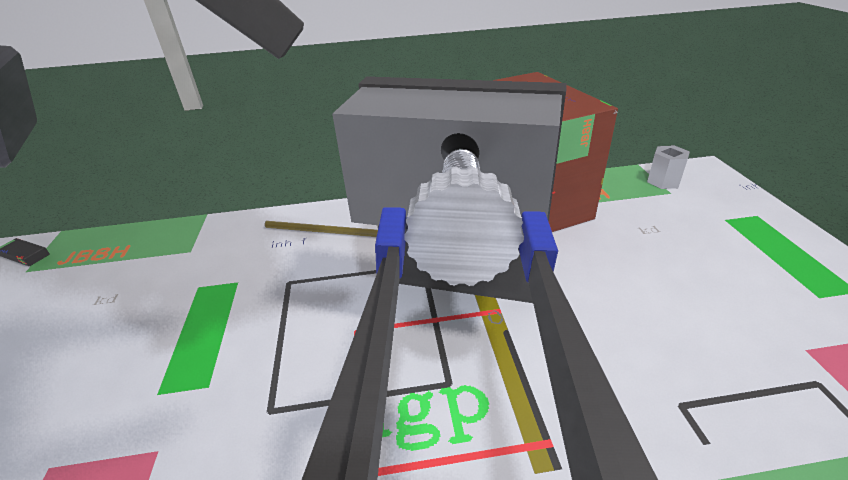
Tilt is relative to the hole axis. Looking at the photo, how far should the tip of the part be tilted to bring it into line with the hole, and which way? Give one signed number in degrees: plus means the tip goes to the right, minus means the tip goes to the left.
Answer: 9°
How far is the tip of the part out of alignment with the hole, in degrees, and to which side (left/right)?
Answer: 9 degrees, left
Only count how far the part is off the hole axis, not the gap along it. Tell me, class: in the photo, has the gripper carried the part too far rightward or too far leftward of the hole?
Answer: It has carried it too far rightward.
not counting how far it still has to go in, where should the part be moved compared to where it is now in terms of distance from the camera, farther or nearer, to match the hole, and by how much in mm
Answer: nearer, 1.7 mm
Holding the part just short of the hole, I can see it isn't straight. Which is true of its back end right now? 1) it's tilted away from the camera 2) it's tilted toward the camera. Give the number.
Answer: 2
